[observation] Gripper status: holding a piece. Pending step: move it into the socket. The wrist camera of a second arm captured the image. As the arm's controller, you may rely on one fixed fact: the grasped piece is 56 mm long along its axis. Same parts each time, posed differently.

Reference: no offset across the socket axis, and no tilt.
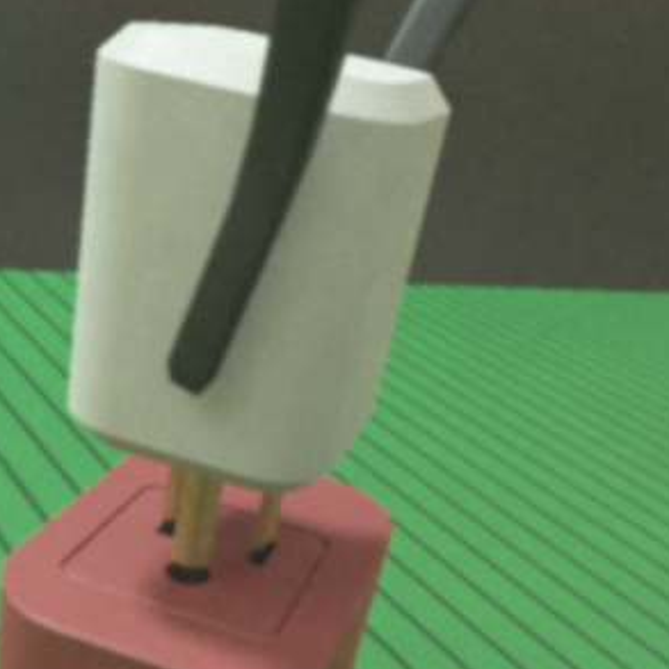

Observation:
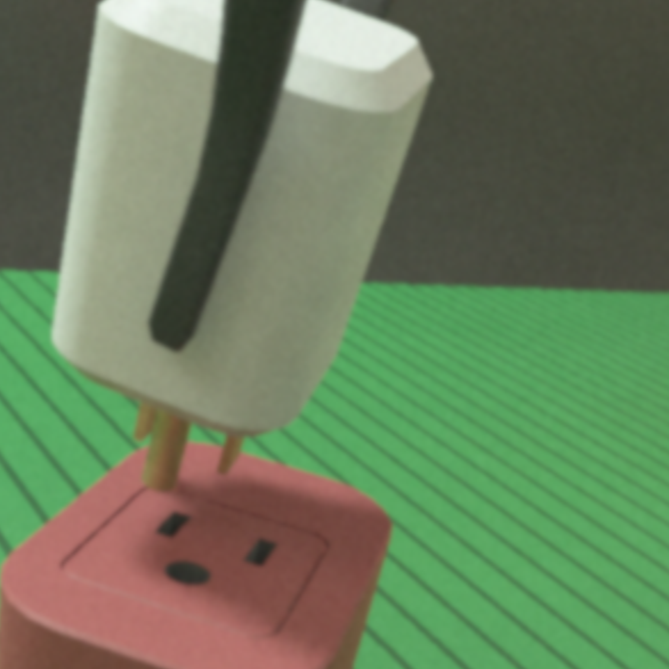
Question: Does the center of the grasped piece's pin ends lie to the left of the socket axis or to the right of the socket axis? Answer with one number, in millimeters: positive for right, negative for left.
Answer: -5.9
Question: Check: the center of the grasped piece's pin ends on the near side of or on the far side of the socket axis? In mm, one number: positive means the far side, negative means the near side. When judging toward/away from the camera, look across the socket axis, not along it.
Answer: +13.8
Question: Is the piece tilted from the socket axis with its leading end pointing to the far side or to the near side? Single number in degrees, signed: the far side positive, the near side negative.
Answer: +7.4
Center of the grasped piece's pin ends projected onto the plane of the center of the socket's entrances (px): (168, 499)

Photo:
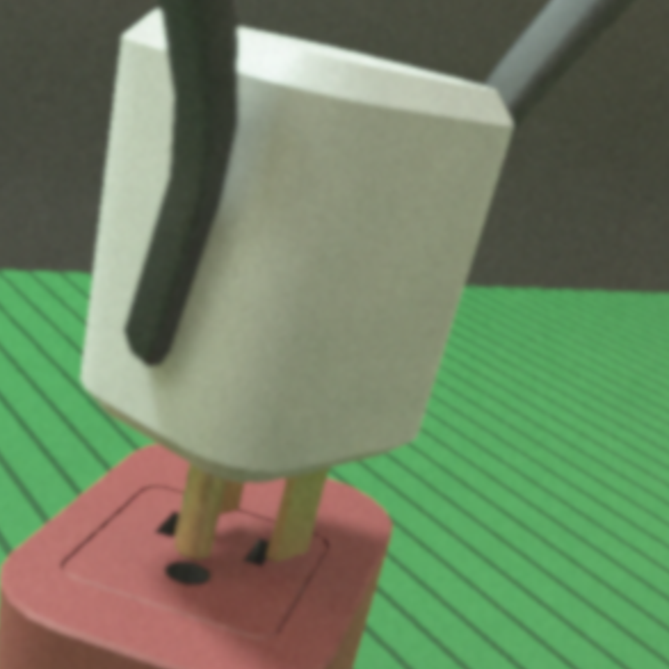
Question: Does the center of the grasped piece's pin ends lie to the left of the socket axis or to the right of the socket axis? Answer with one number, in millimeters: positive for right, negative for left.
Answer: +2.5
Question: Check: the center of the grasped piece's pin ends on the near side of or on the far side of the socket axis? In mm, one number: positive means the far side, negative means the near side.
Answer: -0.6
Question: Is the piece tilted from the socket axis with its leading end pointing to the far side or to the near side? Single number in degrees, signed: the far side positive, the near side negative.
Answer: -1.5
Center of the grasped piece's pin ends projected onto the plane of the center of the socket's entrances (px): (221, 559)

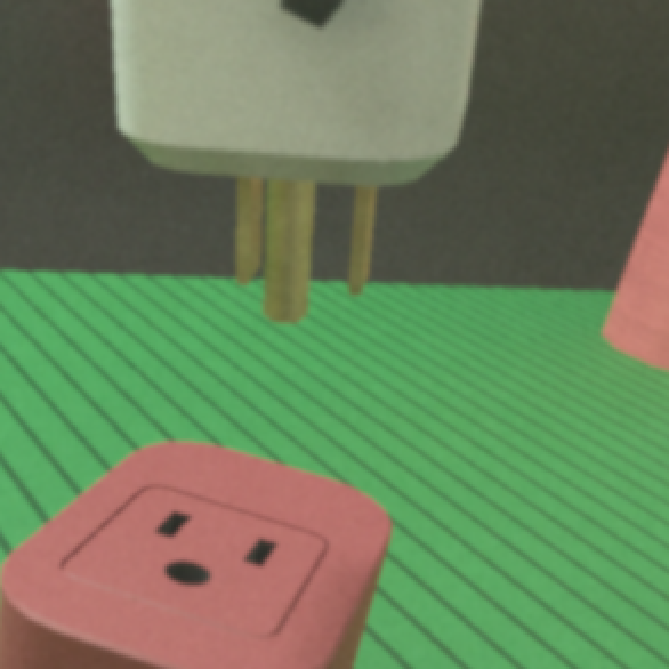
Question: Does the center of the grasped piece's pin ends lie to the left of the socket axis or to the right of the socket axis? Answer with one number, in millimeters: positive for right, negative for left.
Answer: +5.0
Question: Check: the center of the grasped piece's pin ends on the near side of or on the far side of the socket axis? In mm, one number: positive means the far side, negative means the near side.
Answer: -1.9
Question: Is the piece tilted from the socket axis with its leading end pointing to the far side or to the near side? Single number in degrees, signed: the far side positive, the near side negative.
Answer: +5.8
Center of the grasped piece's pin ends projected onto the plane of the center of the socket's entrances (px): (240, 568)

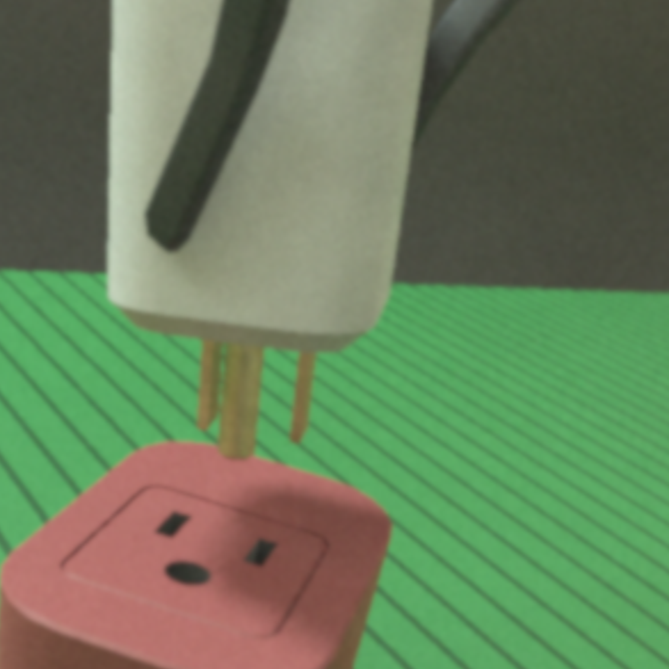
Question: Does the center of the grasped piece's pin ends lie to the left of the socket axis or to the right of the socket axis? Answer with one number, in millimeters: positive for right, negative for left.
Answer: +2.7
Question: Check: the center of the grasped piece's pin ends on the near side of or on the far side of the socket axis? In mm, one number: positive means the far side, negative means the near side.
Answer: +9.7
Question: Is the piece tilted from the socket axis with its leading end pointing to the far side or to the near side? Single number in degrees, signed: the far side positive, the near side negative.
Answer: -4.3
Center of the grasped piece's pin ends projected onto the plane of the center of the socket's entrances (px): (229, 524)
